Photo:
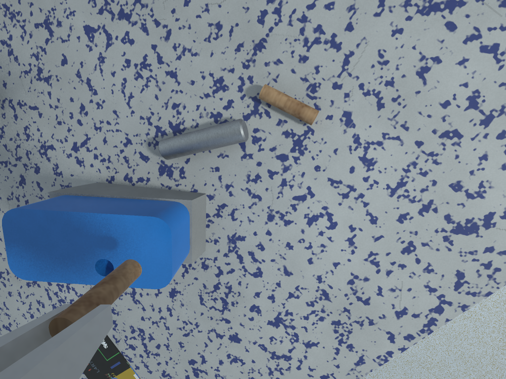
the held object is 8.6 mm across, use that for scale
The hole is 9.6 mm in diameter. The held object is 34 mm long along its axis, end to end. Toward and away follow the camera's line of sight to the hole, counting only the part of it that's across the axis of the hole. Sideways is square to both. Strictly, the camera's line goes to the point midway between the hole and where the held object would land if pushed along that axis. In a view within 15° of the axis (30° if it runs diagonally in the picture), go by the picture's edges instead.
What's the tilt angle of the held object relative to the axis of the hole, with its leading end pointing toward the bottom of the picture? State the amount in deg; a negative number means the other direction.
+1

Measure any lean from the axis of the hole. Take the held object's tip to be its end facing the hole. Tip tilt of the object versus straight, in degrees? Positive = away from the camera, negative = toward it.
-2°

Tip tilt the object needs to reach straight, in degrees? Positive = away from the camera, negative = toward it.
+2°

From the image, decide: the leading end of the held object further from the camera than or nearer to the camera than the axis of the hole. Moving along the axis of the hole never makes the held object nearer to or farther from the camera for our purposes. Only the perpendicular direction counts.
Nearer

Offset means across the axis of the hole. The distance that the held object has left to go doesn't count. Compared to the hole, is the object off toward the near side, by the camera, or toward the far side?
Toward the near side, 27.0 mm.
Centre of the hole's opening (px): (104, 267)
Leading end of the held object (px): (131, 269)
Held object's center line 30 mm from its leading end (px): (73, 321)
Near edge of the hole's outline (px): (110, 262)
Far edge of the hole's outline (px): (98, 273)
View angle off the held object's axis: 41°
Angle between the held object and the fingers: 3°
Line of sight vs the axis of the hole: 42°
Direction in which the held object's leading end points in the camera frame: [0.08, -0.19, 0.98]
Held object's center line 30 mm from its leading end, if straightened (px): (77, 321)
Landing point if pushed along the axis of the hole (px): (153, 247)
